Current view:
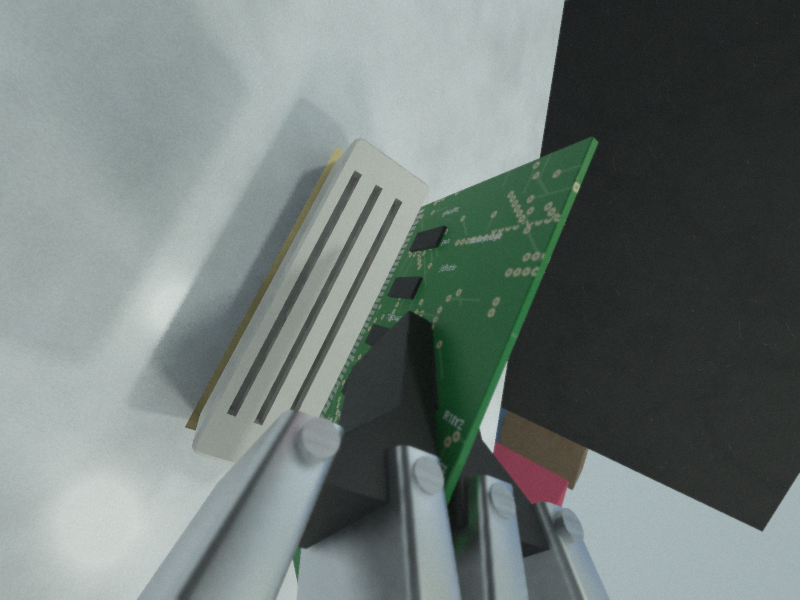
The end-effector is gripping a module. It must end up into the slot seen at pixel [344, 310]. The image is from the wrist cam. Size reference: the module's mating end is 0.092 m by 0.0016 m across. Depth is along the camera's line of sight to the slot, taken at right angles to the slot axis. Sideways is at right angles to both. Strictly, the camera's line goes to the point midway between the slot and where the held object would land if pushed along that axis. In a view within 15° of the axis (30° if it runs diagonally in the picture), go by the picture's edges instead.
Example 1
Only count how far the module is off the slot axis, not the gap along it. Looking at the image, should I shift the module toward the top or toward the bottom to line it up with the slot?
Shift it toward the top of the image.
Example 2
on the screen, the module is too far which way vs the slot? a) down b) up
a
